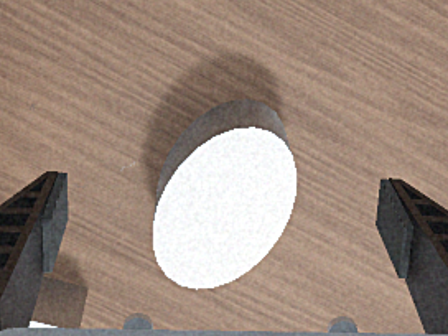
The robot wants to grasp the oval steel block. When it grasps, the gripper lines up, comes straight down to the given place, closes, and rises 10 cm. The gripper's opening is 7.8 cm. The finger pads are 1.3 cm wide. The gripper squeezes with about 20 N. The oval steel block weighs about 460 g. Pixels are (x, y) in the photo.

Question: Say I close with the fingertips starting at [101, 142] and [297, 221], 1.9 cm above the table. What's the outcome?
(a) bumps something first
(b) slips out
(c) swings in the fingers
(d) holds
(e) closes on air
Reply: d
